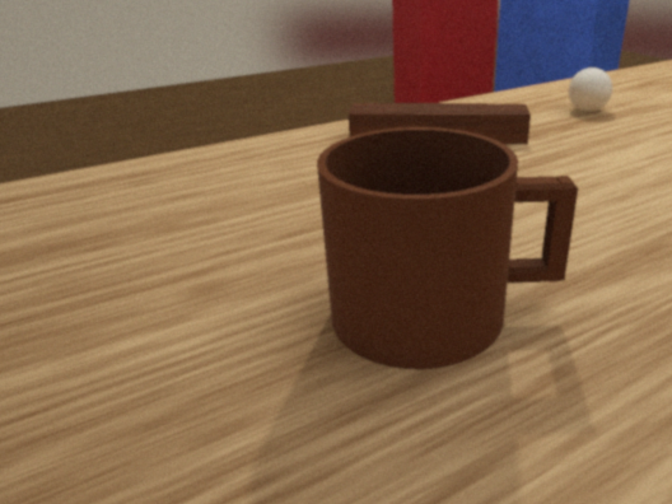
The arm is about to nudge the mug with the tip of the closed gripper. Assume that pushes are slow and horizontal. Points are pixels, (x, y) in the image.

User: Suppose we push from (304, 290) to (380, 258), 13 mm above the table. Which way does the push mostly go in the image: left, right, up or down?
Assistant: right

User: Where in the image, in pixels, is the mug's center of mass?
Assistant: (429, 253)

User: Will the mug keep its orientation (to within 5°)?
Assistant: No.
